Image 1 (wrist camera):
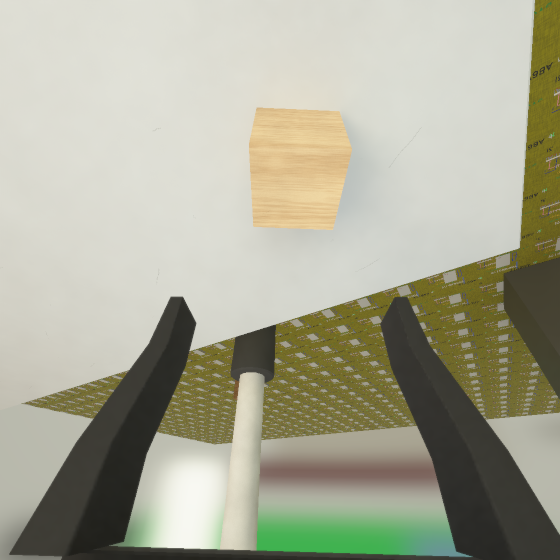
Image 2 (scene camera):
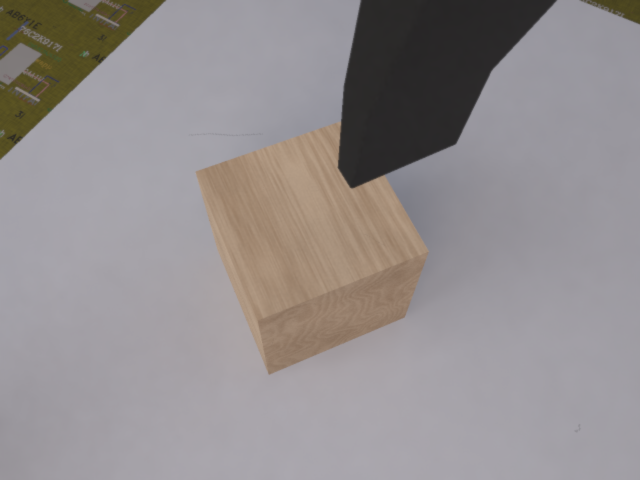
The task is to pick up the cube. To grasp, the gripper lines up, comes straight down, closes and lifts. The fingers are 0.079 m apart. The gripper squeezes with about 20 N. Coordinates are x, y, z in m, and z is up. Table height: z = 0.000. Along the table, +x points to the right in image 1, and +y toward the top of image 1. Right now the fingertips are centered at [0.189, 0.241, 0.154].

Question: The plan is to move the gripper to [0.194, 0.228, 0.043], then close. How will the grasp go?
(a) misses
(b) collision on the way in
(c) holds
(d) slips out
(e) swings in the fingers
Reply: c

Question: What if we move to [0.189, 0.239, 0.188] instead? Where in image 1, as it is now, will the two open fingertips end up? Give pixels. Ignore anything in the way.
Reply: [168, 400] and [409, 403]

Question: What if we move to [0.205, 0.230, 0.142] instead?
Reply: [237, 301] and [408, 302]
